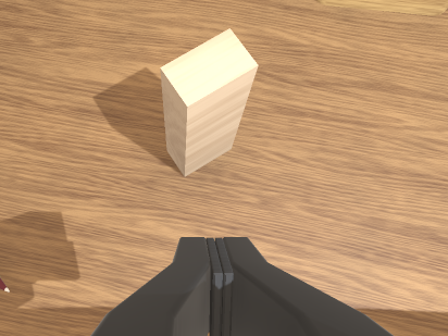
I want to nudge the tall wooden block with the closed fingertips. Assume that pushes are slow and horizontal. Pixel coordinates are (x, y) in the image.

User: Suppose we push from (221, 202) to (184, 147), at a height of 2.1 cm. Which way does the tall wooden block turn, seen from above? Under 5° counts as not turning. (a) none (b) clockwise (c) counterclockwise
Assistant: b

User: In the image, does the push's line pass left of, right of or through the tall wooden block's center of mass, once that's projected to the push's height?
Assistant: Left of it

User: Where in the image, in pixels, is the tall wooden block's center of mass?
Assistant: (203, 116)
